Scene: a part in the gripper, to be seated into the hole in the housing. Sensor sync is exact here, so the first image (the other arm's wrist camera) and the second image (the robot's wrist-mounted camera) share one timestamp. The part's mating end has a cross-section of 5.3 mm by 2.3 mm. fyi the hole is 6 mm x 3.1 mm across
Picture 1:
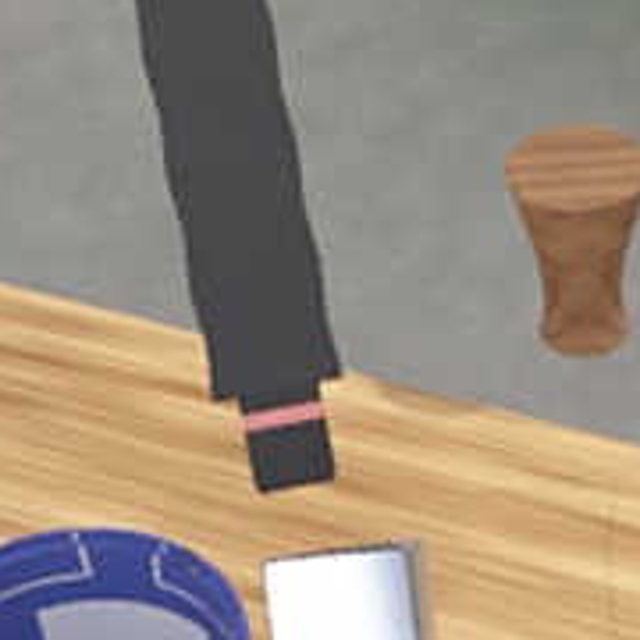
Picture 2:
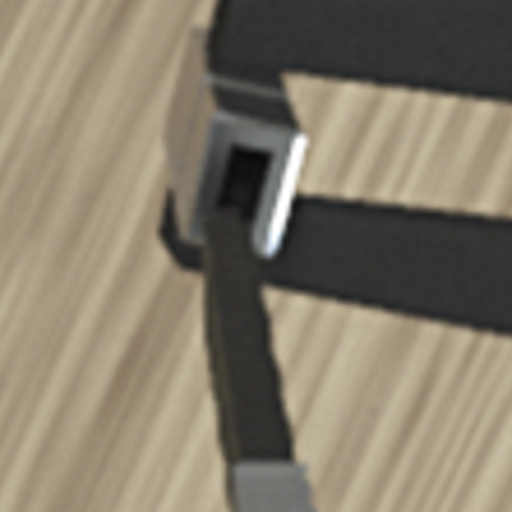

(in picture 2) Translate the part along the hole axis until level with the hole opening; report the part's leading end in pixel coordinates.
(216, 220)

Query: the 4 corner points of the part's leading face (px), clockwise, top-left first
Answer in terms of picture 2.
(205, 209), (236, 209), (235, 271), (205, 272)

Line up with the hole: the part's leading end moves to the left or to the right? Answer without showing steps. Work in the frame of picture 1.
right

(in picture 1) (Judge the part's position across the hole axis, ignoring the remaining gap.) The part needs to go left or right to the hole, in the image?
Right

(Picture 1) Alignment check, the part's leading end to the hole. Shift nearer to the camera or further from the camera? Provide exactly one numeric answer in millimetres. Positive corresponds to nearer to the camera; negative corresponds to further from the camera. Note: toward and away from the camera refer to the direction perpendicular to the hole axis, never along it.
1.7

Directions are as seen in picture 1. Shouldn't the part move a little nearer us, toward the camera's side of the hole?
Yes

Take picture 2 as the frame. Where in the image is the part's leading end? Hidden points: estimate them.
(220, 240)

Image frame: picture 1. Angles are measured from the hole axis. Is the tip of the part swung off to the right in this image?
Yes.

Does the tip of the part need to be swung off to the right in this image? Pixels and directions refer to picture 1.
No.

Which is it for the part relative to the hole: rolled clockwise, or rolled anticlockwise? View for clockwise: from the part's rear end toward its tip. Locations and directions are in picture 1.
anticlockwise

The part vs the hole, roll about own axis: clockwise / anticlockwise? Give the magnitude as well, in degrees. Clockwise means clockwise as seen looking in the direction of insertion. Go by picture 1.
anticlockwise, 14 degrees

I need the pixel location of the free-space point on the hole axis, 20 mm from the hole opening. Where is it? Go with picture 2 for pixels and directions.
(269, 291)

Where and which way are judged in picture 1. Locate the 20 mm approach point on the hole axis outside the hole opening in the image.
(304, 233)

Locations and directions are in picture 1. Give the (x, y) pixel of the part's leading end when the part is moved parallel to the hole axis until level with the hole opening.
(305, 552)

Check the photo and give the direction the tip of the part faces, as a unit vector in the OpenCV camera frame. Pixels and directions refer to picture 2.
[-0.04, -0.51, 0.86]

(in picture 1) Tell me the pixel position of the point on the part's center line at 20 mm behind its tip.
(235, 178)

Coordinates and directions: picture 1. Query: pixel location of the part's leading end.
(297, 487)

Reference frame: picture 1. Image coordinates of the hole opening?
(343, 548)

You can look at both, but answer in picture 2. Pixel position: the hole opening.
(242, 187)

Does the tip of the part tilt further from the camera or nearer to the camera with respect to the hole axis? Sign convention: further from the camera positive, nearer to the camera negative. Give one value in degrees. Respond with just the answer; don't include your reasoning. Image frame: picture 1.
0

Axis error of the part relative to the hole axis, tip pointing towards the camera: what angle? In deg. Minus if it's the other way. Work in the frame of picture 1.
0

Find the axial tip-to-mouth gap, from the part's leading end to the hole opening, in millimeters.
4.2 mm
